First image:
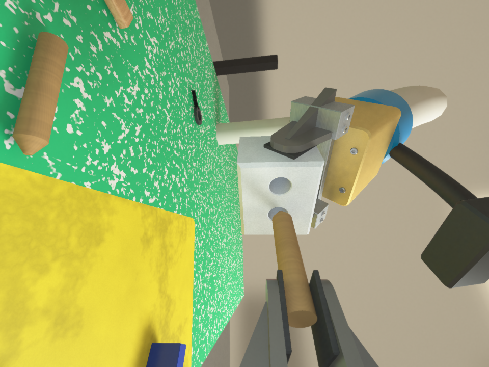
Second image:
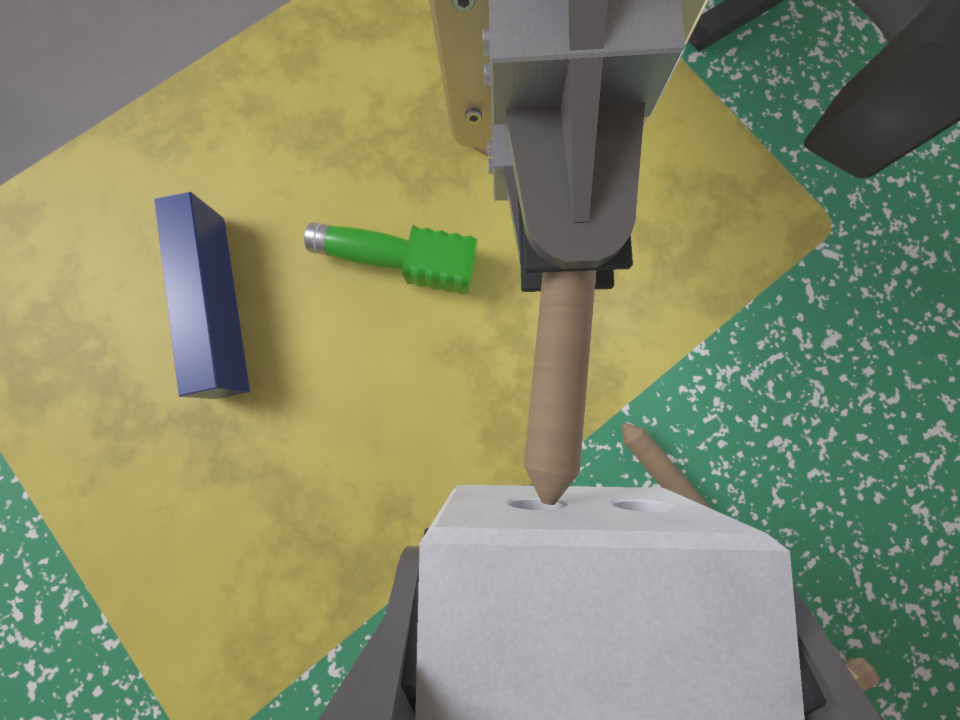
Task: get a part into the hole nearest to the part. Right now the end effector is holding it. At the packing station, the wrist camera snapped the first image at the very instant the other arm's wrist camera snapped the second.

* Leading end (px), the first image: (280, 212)
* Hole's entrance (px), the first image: (277, 214)
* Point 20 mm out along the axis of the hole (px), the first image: (281, 240)
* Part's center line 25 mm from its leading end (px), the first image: (286, 242)
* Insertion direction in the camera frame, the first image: [0.03, -0.59, 0.80]
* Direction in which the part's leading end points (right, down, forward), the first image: [0.03, -0.50, 0.86]
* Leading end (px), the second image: (548, 503)
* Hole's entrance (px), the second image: (536, 503)
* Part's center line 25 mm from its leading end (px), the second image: (558, 386)
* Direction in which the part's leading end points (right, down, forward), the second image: [-0.11, 0.99, -0.12]
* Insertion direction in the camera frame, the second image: [-0.01, 0.99, -0.13]
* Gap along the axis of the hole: 0.3 mm
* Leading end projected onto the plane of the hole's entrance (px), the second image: (548, 504)
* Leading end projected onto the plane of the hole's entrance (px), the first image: (280, 212)
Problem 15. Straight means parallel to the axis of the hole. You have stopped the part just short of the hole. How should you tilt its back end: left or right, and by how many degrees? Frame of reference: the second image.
Left, 6°
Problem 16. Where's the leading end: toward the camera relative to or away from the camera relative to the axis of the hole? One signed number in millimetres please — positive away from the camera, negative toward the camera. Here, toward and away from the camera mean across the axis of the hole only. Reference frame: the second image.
-1.3
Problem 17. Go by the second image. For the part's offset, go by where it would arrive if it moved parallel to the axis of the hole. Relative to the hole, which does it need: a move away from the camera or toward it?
away
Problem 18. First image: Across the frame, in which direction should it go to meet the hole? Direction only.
left
